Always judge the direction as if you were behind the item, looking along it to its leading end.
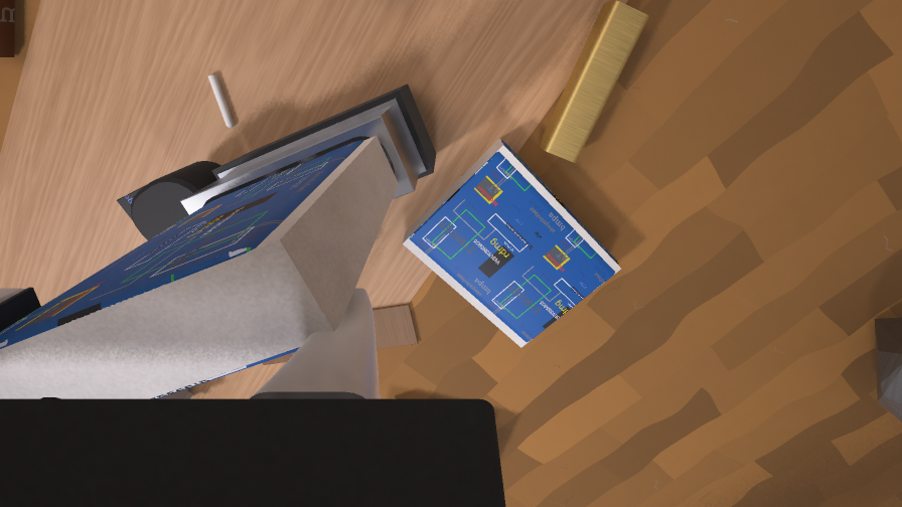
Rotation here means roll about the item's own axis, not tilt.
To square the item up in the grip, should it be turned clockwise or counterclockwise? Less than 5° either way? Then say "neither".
clockwise

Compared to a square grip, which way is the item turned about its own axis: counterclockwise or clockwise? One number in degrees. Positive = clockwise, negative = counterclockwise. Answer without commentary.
-22
